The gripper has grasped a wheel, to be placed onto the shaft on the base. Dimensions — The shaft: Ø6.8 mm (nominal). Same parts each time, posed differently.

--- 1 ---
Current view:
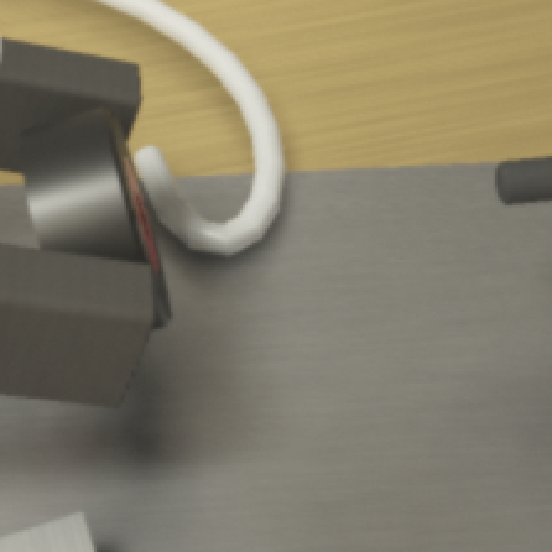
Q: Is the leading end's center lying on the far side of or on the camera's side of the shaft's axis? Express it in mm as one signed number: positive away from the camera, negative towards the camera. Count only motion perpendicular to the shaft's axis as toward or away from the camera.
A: 2

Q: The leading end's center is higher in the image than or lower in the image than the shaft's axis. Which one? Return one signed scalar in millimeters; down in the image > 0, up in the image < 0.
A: 0

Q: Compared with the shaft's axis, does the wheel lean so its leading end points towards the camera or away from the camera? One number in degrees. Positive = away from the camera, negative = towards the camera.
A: -2
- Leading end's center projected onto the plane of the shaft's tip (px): [496, 180]

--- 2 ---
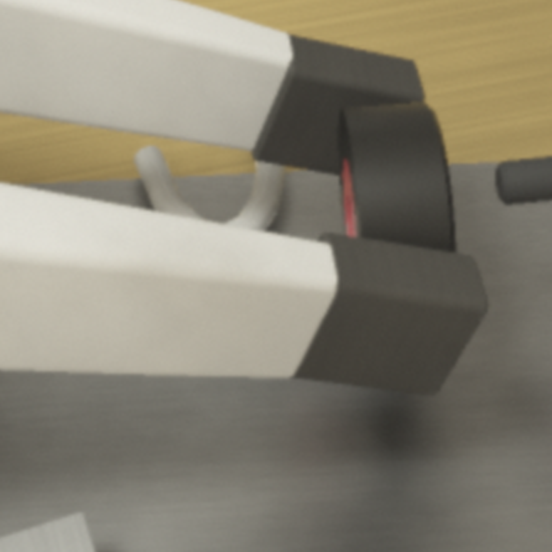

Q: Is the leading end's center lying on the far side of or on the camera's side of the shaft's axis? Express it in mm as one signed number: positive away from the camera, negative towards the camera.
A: 1

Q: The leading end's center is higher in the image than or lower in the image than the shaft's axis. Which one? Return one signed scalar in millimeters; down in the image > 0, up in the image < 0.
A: 4

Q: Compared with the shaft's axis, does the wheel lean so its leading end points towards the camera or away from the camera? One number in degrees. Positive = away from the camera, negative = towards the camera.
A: -2
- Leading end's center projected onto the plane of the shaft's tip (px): [500, 207]

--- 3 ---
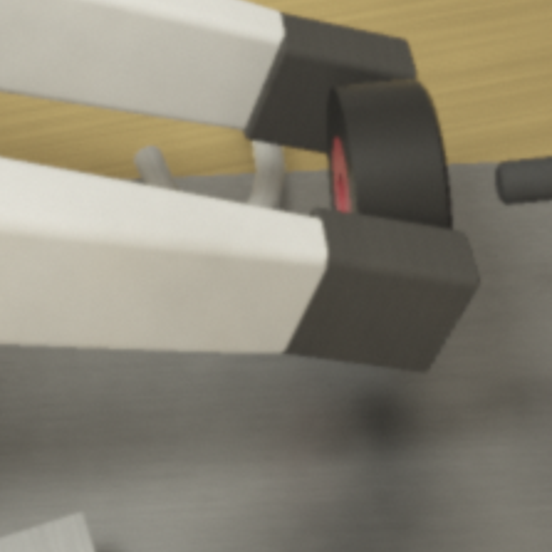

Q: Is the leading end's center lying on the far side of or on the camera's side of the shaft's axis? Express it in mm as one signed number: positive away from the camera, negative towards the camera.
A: 0

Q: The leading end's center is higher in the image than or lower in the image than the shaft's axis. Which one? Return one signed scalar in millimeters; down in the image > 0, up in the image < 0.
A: 0

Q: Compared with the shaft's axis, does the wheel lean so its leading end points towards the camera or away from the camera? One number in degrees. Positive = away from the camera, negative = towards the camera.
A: 0
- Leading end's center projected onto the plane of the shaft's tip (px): [499, 183]

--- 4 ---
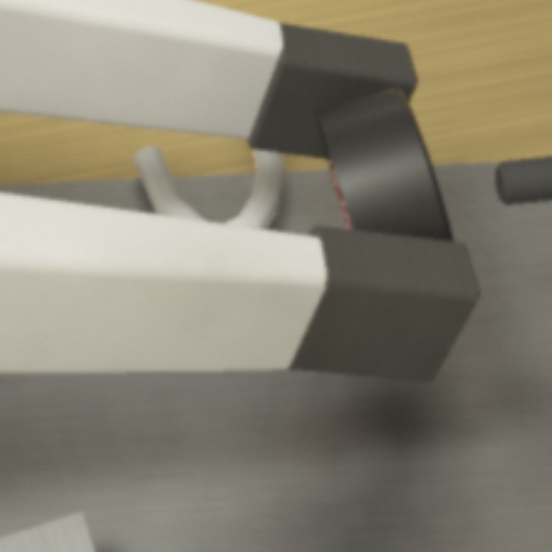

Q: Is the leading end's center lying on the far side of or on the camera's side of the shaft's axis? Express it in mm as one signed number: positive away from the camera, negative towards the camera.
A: 2

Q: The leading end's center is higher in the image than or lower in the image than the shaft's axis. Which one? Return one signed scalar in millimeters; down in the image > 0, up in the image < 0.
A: 0

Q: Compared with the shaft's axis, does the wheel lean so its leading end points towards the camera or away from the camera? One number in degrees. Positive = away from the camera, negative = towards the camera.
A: -5
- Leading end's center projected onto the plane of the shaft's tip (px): [496, 186]

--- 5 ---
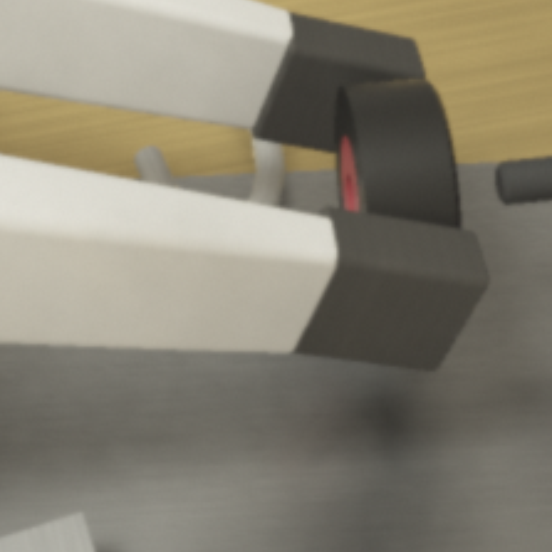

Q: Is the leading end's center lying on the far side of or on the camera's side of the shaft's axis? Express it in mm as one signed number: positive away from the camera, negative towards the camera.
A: 0

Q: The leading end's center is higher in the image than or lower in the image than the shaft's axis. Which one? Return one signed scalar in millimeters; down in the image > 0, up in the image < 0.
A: 0

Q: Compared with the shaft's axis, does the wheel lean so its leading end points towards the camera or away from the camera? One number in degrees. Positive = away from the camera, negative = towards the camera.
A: 0
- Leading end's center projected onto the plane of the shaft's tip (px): [499, 183]

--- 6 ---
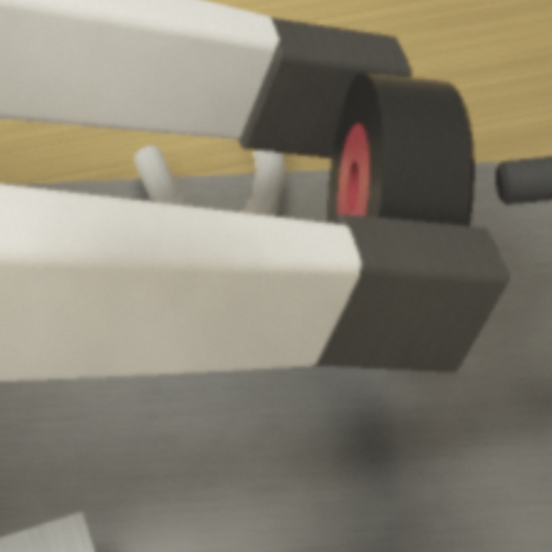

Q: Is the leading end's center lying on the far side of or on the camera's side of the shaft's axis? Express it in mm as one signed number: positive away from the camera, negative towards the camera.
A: -2

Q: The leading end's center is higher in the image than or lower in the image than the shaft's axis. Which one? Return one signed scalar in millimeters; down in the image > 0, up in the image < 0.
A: 1

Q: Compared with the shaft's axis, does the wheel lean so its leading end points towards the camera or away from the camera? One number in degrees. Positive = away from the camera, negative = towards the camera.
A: 7
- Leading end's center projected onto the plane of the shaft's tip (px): [503, 187]

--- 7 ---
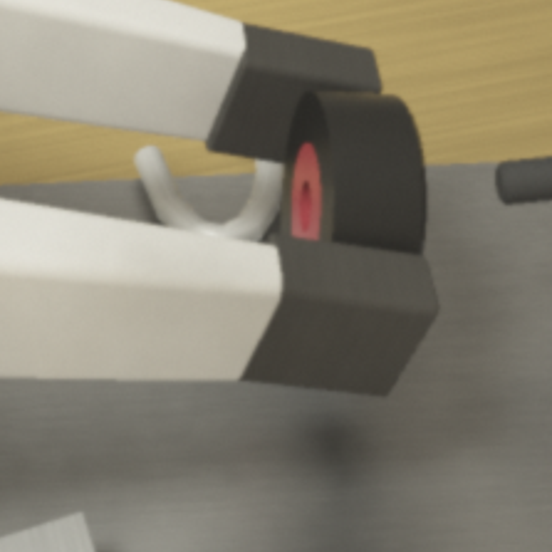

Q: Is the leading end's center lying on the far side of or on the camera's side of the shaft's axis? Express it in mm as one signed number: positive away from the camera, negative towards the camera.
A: -3

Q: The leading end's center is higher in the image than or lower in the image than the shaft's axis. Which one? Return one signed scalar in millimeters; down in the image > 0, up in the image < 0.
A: 2

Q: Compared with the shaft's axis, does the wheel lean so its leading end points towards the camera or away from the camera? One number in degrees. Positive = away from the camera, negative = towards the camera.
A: 8
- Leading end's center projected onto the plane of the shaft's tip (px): [504, 197]

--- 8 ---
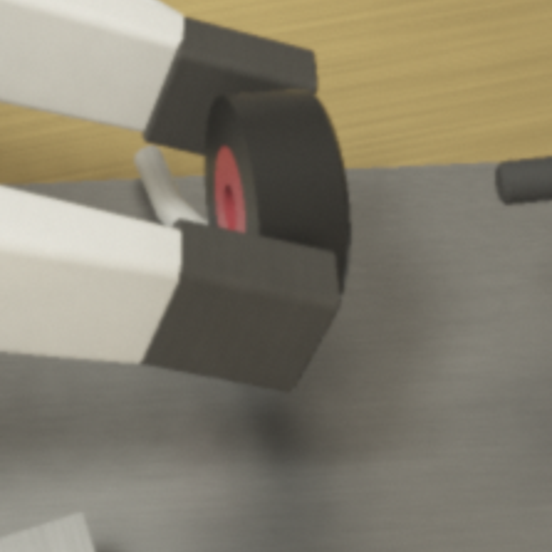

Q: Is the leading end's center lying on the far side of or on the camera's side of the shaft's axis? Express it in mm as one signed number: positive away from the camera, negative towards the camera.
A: 0

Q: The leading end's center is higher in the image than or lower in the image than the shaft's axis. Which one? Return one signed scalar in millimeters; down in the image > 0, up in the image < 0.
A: 0

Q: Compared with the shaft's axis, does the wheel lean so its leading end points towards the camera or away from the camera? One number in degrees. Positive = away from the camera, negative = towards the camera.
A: 11
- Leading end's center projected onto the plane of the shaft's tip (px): [498, 183]
